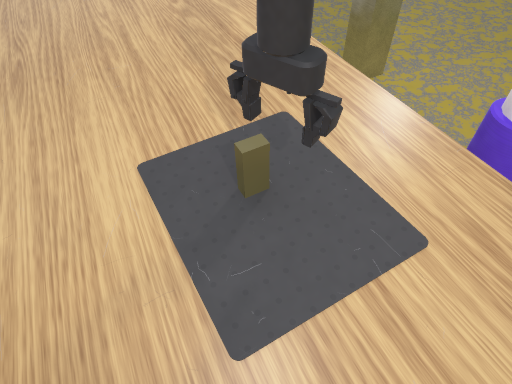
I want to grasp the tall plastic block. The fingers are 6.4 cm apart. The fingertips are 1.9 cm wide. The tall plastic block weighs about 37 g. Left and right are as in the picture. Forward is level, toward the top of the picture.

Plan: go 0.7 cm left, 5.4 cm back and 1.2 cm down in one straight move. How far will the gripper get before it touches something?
About 2.8 cm
